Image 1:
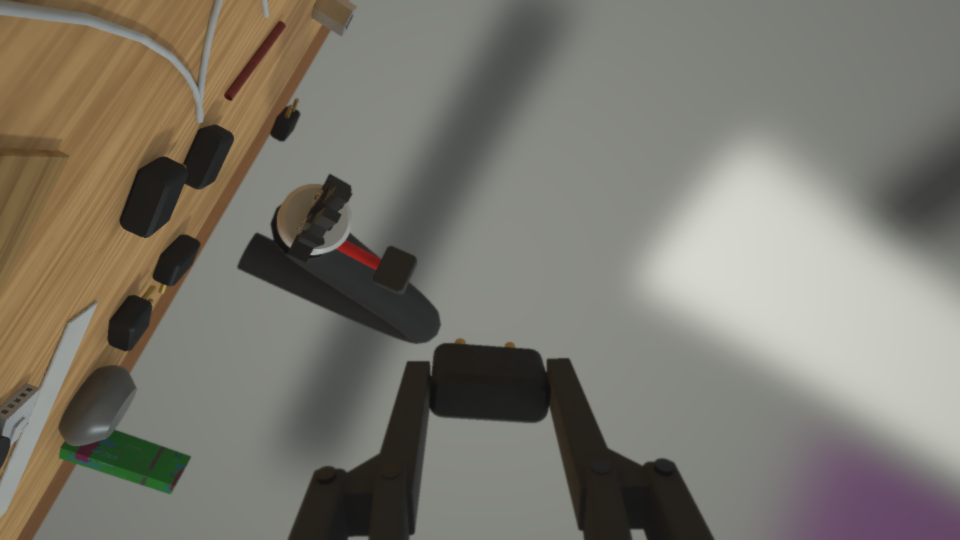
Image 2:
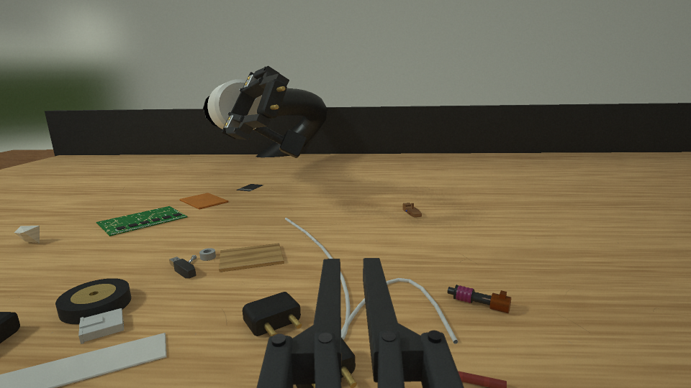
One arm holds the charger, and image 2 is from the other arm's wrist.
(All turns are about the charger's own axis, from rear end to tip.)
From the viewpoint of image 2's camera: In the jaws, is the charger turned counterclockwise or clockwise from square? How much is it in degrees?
counterclockwise, 6°

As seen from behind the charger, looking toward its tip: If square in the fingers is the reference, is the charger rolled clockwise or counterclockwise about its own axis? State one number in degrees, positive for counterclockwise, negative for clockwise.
-6

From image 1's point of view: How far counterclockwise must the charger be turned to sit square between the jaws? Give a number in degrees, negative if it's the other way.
6
